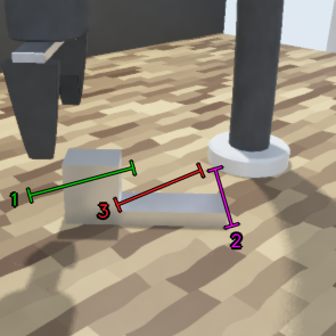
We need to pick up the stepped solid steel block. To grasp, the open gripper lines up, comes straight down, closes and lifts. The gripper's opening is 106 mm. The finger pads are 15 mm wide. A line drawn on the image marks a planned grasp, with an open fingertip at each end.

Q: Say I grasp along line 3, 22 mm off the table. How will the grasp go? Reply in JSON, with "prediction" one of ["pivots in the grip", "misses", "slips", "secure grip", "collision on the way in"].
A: {"prediction": "collision on the way in"}
